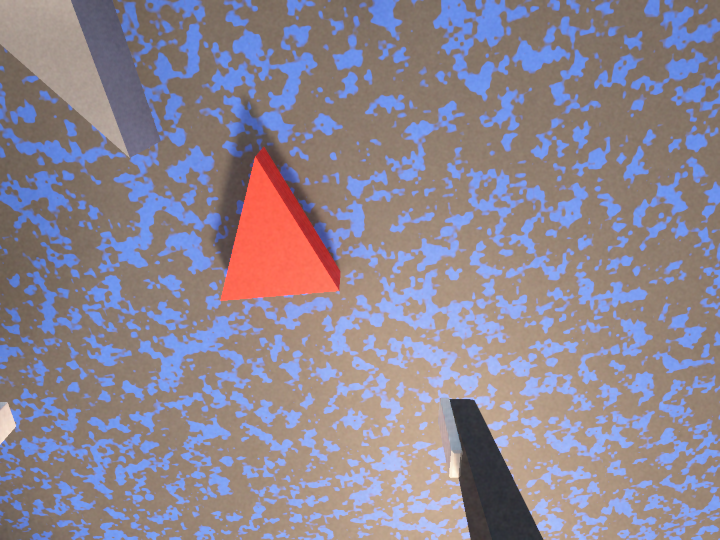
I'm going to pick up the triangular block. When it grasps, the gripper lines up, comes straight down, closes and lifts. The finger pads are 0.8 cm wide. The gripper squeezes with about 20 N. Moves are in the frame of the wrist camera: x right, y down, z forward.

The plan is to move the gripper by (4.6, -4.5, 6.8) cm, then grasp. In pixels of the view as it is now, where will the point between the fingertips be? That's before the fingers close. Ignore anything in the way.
(393, 243)

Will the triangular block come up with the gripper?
No

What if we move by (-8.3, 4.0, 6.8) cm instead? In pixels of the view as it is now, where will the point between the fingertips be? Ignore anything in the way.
(52, 467)
